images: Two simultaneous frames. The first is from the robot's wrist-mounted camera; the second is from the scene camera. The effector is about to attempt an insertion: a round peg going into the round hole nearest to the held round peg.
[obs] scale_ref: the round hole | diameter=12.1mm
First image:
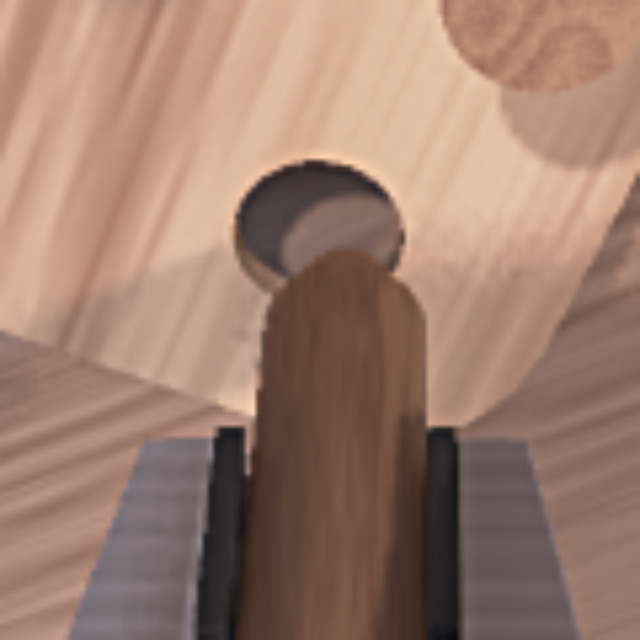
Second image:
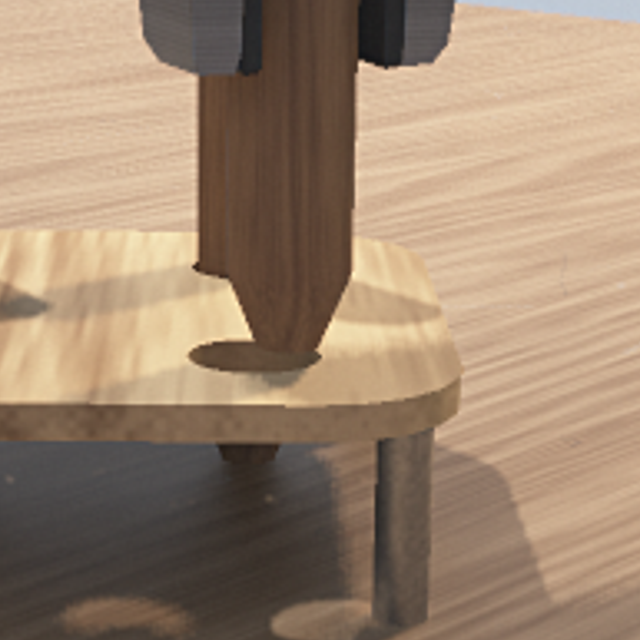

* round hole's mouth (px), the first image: x=318, y=236
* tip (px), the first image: x=347, y=281
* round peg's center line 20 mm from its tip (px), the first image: x=340, y=443
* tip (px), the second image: x=287, y=345
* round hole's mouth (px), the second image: x=254, y=355
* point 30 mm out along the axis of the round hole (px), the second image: x=258, y=20
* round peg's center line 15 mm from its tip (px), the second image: x=290, y=179
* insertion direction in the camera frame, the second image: [-0.02, 0.96, 0.29]
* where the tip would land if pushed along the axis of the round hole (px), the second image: x=287, y=361
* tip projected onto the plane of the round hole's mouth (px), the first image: x=348, y=270
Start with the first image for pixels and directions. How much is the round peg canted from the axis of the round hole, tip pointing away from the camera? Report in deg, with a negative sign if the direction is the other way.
0
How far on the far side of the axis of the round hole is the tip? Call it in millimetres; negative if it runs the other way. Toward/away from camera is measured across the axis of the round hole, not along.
3
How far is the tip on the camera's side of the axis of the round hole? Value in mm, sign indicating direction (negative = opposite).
-3
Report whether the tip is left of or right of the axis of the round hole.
right
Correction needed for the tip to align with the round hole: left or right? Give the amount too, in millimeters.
2 mm left
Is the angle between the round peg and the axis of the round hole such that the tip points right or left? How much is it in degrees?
0 degrees
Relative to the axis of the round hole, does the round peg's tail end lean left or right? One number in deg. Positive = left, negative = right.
0
